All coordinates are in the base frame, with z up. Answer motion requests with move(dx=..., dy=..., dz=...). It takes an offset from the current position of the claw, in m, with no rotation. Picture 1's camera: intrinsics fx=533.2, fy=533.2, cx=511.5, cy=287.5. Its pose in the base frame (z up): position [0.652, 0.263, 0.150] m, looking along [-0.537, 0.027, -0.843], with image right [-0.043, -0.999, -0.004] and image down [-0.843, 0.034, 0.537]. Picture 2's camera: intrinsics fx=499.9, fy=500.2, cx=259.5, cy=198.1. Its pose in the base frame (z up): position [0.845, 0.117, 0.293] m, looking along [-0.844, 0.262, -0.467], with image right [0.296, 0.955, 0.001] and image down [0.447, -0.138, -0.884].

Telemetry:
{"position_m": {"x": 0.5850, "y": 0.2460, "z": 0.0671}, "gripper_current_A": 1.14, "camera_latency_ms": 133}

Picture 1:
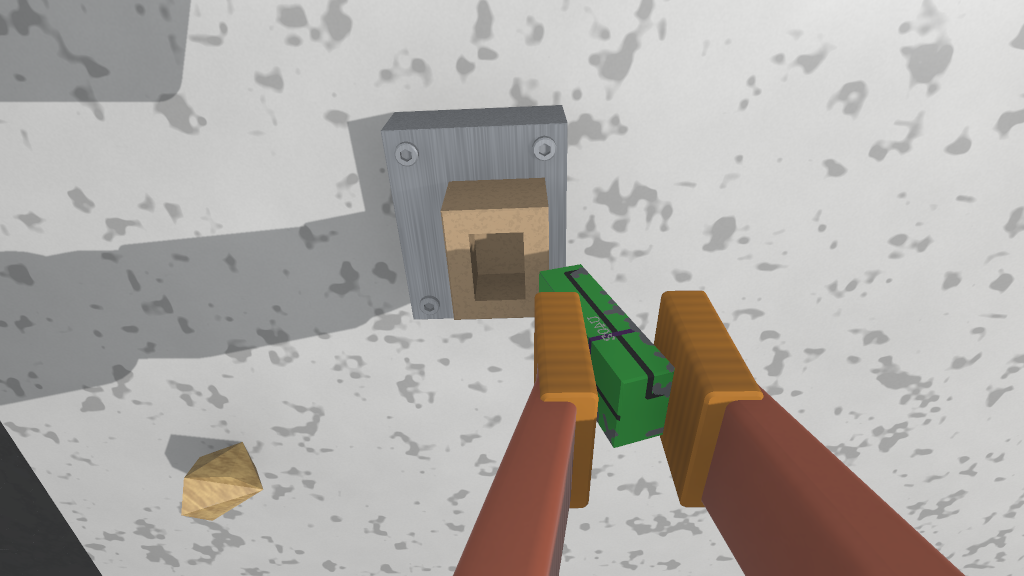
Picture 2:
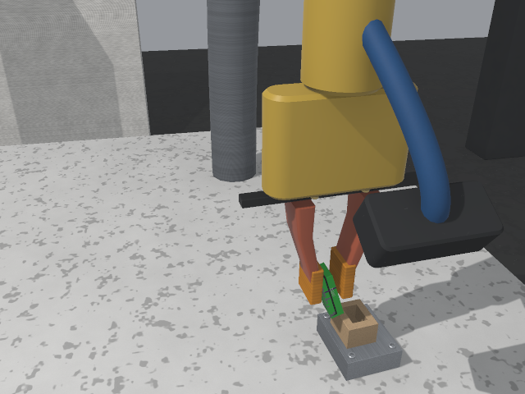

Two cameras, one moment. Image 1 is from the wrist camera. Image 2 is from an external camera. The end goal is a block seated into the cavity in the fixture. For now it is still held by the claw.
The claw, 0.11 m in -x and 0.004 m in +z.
move(dx=-0.1100, dy=0.0000, dz=0.0040)
